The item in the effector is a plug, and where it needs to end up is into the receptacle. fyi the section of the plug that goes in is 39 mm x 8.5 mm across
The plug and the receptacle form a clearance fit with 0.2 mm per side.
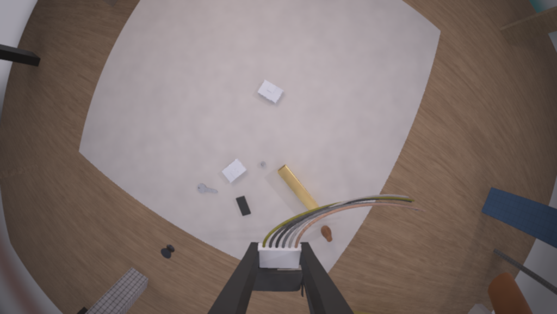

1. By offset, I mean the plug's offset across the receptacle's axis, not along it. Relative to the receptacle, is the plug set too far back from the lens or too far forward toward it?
Too far forward toward the lens, 2.3 mm.
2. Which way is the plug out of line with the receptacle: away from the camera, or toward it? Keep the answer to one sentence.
It is out of line toward the camera.
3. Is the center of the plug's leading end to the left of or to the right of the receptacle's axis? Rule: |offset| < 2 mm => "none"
right
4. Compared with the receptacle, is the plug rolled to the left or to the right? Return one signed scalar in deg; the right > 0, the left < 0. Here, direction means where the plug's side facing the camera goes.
1
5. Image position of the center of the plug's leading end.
[279, 265]
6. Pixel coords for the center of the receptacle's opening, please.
[272, 265]
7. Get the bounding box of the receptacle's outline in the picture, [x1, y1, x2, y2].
[253, 261, 291, 268]
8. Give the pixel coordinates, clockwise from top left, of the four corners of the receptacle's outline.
[253, 261], [291, 262], [291, 268], [253, 267]
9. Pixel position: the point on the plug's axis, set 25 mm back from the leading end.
[279, 248]
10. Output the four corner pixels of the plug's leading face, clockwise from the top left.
[260, 261], [297, 262], [298, 268], [259, 267]
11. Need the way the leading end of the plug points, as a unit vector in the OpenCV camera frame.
[-0.03, 0.93, 0.36]
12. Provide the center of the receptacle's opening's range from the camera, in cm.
22.3 cm
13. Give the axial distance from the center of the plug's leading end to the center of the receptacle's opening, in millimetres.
3.2 mm
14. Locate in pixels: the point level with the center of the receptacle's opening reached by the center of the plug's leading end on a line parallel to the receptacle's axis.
[279, 266]
